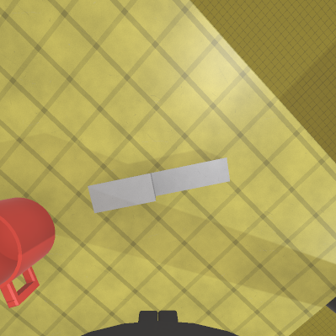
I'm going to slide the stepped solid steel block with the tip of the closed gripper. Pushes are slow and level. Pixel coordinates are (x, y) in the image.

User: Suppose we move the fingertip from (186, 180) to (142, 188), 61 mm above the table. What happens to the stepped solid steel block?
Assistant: It slides along with almost no turn.
